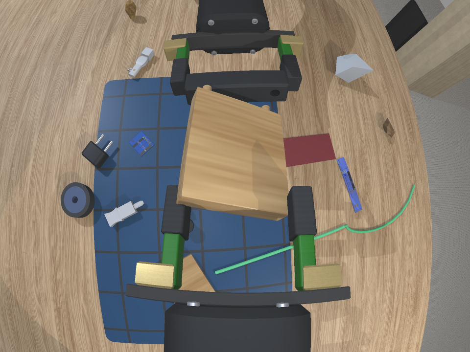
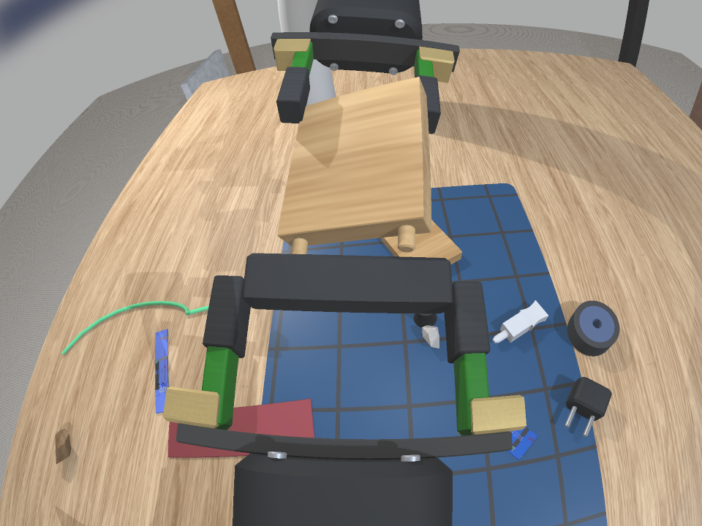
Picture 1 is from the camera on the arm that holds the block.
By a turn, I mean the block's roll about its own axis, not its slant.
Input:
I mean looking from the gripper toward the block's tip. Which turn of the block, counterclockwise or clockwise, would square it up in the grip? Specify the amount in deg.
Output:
25° counterclockwise
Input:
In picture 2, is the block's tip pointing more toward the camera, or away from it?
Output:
toward
